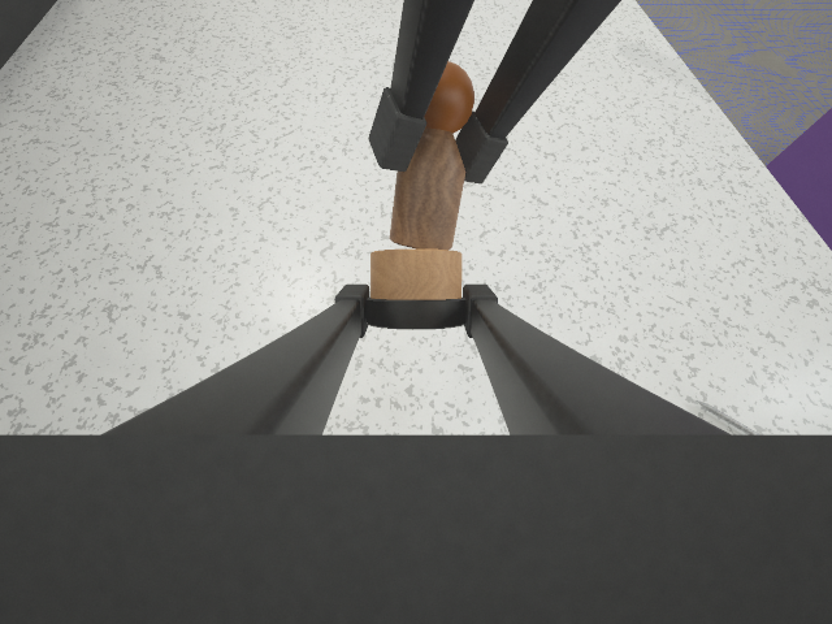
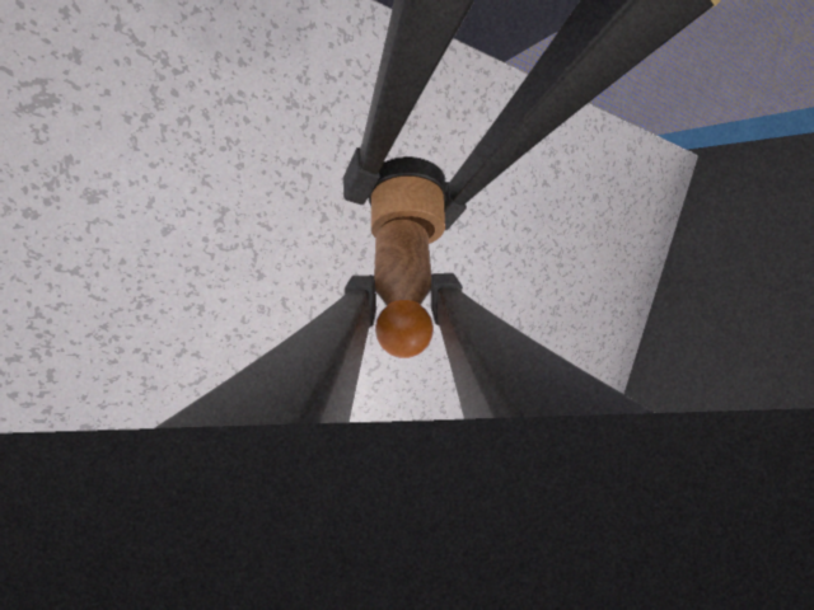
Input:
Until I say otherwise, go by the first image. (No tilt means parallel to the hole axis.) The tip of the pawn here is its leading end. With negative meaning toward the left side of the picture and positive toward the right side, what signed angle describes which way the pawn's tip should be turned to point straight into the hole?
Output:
+8.1°
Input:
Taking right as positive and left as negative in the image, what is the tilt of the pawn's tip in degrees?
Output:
-8.1°
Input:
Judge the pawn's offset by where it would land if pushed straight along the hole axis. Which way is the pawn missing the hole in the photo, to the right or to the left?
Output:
It's missing it to the right.
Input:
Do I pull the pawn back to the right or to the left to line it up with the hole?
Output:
left
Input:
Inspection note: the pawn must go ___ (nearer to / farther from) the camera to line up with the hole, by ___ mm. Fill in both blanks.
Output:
Nearer to, 2.1 mm
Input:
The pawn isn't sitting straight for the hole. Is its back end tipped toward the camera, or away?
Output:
Toward
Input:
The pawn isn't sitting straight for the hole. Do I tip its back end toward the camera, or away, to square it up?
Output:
Away
